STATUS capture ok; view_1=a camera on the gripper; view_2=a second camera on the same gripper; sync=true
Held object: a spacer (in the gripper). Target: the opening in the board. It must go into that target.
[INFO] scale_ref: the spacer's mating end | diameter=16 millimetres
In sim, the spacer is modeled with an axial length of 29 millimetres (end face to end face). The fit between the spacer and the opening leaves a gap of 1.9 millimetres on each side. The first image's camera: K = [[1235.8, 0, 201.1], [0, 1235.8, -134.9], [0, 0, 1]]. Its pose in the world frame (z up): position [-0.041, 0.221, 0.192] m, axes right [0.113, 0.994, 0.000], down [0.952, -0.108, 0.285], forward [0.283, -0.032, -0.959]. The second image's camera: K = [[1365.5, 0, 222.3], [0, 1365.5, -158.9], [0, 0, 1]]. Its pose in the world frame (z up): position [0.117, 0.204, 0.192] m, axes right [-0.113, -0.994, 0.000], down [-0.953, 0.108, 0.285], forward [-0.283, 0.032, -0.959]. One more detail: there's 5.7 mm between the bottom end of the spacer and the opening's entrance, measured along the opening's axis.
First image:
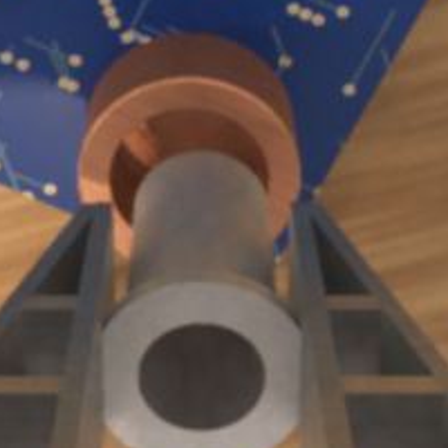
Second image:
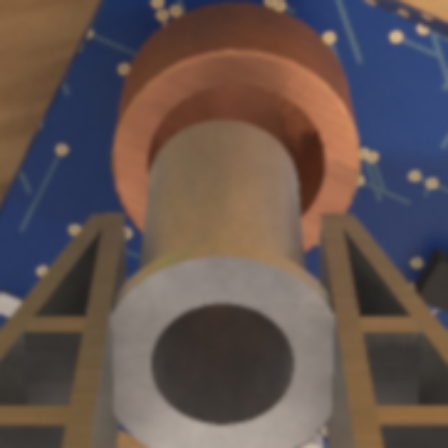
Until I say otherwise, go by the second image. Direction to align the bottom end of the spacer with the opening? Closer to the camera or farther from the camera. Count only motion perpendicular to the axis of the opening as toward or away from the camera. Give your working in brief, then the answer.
The second image: tip at (222, 187), opening at (236, 165)
The first image: tip at (201, 210), opening at (189, 180)
Let g be the gap along the axis, d the offset away from the second image's camera, and s the offset to the right in the second image
s ≈ -1.5 mm
In the second image it looks 2.3 mm out along the axis: 0.5 g + 0.87 d + 0.01 s = 2.3
In the first image it looks 3.5 mm out along the axis: 0.51 g - 0.86 d + 0.02 s = 3.5
Solving: g = 5.8 mm, d = -0.7 mm
Final answer: Farther
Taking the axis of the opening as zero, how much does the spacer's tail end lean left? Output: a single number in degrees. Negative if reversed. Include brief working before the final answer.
Tip at (222, 187)
20 mm back along its center line: (222, 300)
If it were straight, that would be at (222, 300)
The difference has a component of 0.1 px left
At about 10.73 px/mm, that's 0.1 / 10.73 = 0.0 mm
Its tail end leans asin(0.0 / 20) = 0° that way
Final answer: 0
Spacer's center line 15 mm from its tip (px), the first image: (201, 287)
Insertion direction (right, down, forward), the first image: [0.00, -0.28, 0.96]
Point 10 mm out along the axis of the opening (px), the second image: (237, 214)
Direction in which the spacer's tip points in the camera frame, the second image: [0.00, -0.28, 0.96]
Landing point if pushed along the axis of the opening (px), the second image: (222, 159)
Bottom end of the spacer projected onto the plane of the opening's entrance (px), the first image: (201, 185)
